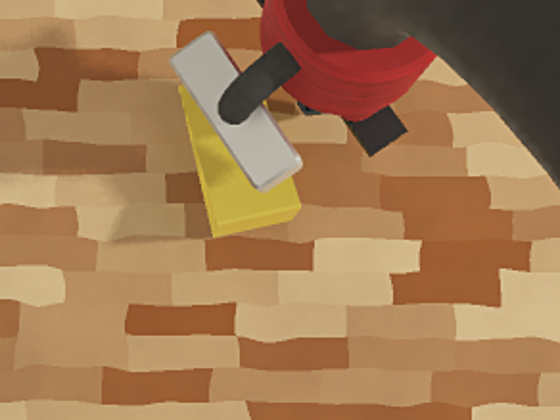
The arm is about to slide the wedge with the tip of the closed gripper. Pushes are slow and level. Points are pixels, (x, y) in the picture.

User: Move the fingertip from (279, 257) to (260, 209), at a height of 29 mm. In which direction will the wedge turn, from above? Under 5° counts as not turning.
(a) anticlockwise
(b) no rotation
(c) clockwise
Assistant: b
